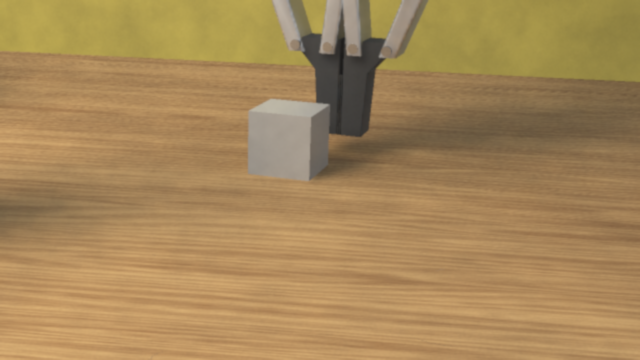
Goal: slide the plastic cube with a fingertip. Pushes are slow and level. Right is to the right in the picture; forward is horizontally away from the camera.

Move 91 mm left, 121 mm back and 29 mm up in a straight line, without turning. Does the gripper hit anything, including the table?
Yes
